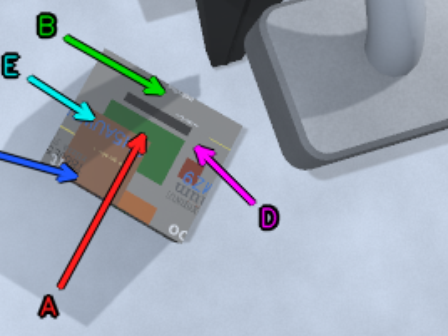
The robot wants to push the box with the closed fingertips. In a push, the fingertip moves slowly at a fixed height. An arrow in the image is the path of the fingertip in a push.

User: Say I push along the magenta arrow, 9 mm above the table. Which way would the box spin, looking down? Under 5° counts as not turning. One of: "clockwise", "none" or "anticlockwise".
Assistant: anticlockwise
